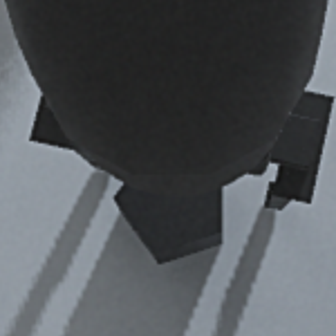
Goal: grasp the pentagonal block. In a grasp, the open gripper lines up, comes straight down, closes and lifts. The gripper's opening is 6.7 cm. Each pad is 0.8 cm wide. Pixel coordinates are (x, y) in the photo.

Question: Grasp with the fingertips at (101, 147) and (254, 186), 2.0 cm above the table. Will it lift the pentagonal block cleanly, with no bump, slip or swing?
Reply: Yes
